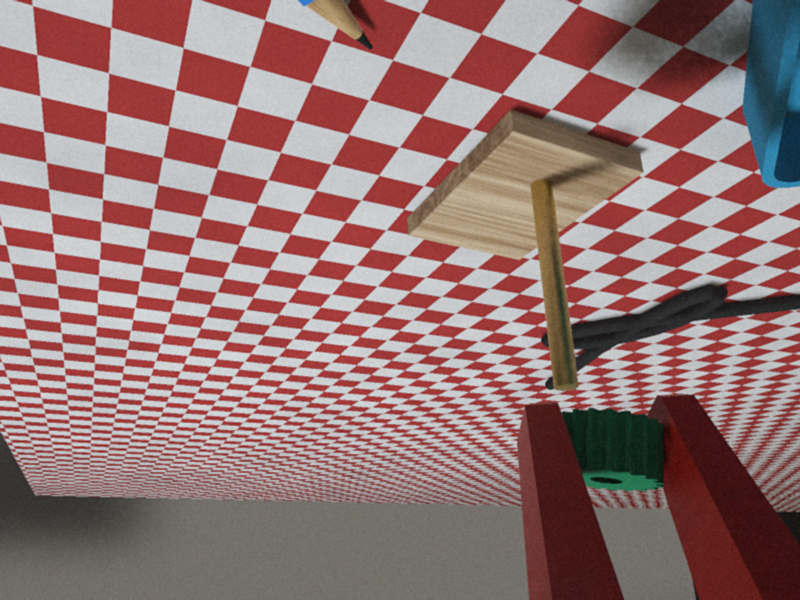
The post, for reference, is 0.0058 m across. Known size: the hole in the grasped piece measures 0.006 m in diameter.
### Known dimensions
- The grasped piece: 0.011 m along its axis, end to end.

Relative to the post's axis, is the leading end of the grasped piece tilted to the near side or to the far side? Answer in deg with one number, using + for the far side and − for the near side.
+4
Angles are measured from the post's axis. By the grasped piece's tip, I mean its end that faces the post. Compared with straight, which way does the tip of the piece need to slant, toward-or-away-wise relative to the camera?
Toward the camera
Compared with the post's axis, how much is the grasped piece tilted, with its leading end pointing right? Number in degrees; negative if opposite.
+9
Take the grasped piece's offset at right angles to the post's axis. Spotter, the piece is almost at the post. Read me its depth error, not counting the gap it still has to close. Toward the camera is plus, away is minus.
+22.8 mm
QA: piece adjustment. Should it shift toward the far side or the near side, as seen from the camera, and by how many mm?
Far side, 22.8 mm
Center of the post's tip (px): (566, 387)
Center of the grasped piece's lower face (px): (607, 422)
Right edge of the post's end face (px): (578, 386)
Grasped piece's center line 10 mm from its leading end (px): (606, 474)
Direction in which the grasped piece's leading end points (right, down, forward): [0.15, -0.90, 0.40]
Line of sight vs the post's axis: 75°
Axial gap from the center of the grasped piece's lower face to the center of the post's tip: 13.8 mm
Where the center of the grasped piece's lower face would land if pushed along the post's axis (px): (597, 356)
